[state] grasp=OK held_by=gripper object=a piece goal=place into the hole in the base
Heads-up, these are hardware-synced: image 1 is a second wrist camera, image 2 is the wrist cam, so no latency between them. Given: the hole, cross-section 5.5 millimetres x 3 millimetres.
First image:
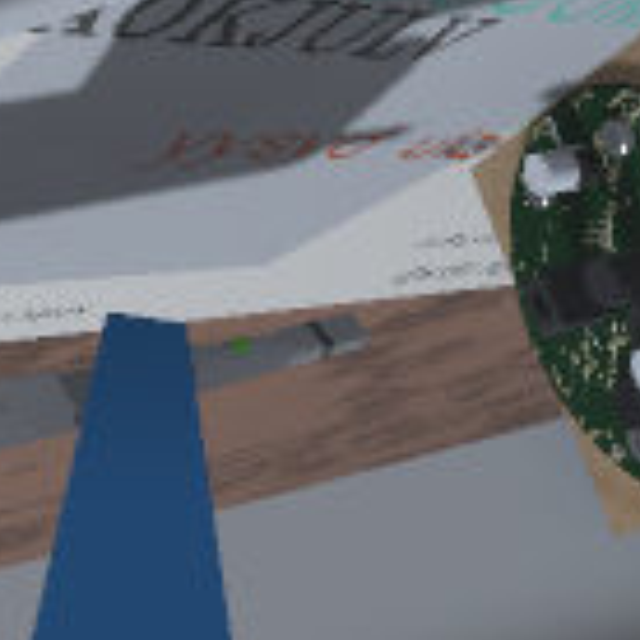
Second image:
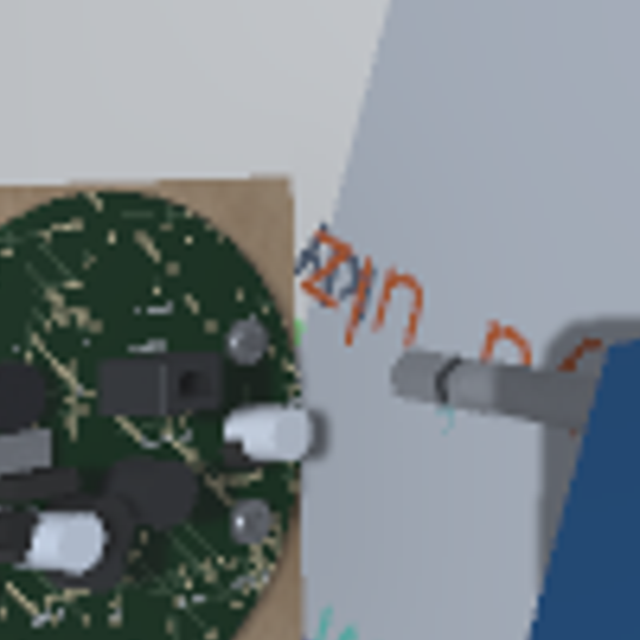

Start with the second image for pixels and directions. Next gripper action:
Swing the piece's tail end 8° up in the image, pivoting on its tip. Roll it 34° clockwise, as seen from its tail end. Shift the piece 0.19 cm down in the image and 0.21 cm closer to the camera. Then push it straight in.
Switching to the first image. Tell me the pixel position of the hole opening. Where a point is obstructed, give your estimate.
(539, 304)
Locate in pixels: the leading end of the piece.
(359, 331)
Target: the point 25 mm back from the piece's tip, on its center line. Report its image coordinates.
(206, 367)
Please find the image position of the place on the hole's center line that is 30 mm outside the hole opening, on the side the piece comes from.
(362, 346)
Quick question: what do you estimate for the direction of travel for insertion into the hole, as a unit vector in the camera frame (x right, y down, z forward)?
[0.93, -0.12, 0.35]
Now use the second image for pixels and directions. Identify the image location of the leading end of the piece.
(403, 368)
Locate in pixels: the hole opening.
(194, 384)
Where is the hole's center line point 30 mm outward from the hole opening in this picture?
(397, 387)
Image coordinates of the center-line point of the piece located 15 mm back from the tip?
(515, 390)
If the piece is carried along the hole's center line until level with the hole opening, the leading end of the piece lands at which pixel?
(210, 367)
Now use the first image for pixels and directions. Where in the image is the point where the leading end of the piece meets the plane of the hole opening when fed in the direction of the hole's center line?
(528, 292)
